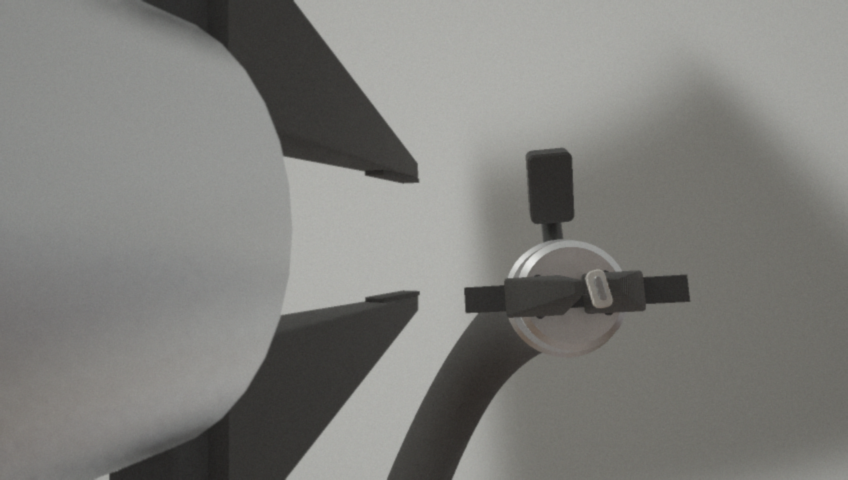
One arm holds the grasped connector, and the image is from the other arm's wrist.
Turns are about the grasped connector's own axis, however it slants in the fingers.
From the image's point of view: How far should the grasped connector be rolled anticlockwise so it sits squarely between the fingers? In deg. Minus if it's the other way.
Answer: -11

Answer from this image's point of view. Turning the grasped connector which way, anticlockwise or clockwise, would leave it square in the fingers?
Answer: Clockwise
